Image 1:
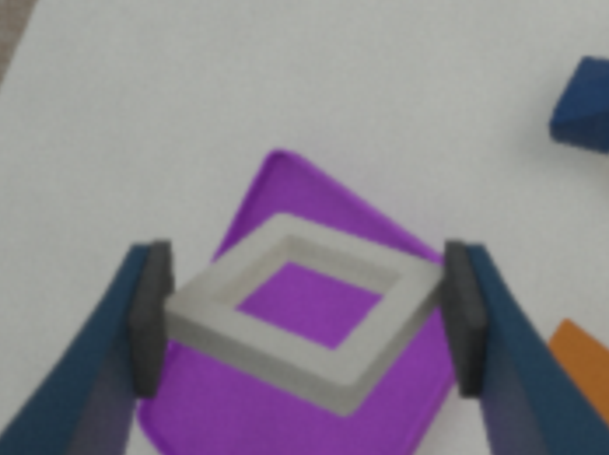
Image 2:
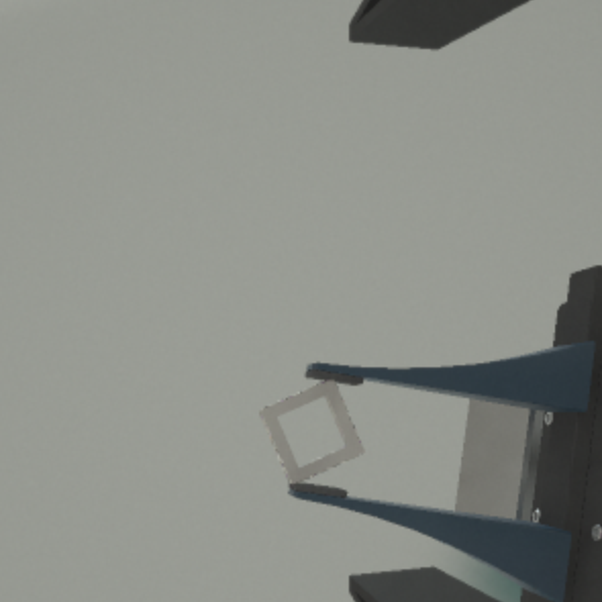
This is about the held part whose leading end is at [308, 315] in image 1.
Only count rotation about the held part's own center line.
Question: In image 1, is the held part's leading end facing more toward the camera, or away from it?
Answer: away
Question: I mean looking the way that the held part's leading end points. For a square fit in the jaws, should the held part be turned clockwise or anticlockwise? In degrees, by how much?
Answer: anticlockwise, 32 degrees
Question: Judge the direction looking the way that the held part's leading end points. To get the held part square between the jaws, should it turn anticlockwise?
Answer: yes
